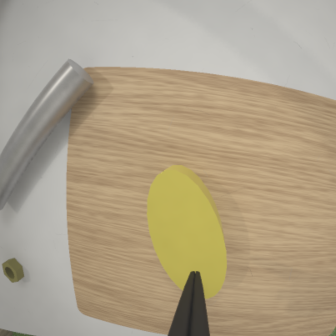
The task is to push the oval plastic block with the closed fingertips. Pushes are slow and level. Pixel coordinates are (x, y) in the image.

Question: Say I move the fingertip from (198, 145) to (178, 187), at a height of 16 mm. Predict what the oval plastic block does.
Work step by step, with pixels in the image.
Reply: In the image, it goes mostly down.
The center of mass is at (189, 233).
The push's line passes left of the center of mass.
Pushing down, left of the center of mass, turns it counterclockwise.
Answer: It slides, and turns counterclockwise by about 10° (seen from above).
